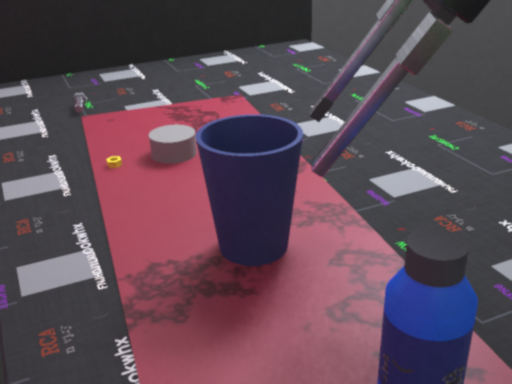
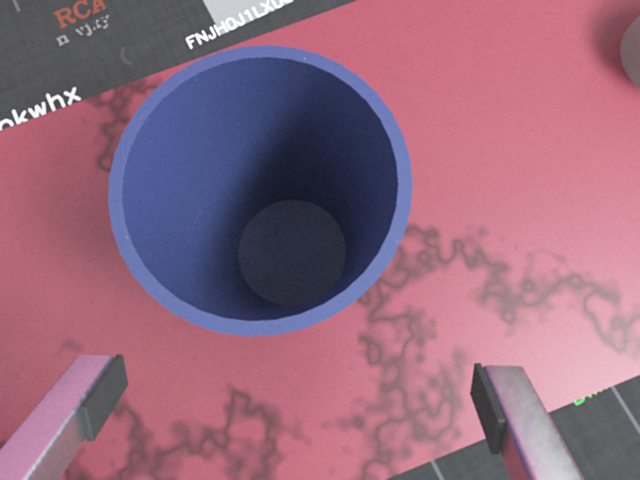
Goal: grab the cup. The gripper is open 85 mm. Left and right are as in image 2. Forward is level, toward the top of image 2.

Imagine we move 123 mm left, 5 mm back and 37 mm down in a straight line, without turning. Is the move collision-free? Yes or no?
No
